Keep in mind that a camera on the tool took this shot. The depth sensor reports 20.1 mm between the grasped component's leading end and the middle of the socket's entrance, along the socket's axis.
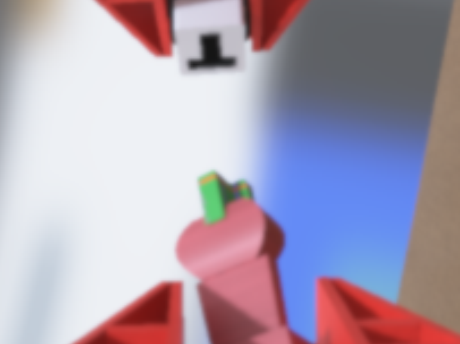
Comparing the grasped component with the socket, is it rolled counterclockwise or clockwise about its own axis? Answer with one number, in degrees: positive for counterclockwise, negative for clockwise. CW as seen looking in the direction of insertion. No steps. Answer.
27
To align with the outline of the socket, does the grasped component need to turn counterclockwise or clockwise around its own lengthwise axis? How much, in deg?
27 deg clockwise
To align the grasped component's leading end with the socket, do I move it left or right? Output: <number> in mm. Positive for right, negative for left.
-0.1
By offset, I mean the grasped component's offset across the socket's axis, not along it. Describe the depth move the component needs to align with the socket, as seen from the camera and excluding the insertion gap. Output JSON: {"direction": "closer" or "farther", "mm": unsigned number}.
{"direction": "closer", "mm": 10.6}
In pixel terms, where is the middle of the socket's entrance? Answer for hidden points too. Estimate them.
(211, 51)
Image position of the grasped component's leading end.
(217, 183)
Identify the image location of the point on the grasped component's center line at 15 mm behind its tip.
(234, 262)
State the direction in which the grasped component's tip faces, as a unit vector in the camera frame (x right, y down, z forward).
[-0.15, -0.80, 0.58]
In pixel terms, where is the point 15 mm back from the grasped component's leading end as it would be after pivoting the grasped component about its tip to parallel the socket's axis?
(221, 264)
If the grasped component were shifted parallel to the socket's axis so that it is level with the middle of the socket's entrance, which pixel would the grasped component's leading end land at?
(213, 92)
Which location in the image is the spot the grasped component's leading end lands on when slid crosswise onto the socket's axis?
(215, 145)
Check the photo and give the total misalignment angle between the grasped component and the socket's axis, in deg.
8
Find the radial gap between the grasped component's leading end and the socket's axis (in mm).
10.6
